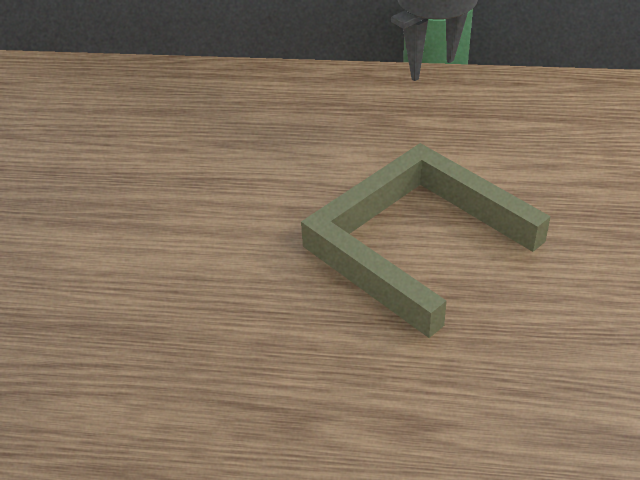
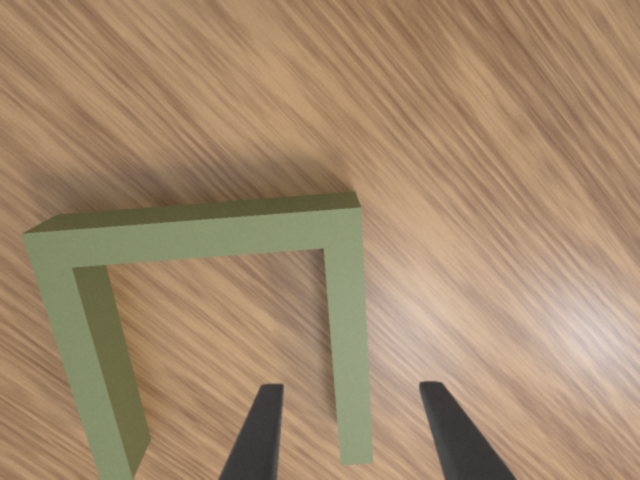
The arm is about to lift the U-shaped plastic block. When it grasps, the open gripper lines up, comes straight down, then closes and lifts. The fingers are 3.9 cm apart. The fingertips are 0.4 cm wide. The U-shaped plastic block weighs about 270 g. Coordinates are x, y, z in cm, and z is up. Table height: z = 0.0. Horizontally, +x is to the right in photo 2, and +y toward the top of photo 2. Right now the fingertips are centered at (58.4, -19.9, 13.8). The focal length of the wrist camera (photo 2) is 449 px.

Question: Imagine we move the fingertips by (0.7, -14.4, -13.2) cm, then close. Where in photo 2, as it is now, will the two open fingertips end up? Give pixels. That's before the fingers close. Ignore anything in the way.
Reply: (311, 437) and (369, 436)

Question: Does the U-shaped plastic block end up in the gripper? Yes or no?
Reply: No

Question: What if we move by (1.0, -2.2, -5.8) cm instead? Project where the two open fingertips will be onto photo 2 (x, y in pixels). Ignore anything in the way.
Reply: (317, 341) and (408, 340)

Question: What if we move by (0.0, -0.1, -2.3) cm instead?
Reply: (288, 347) and (404, 345)
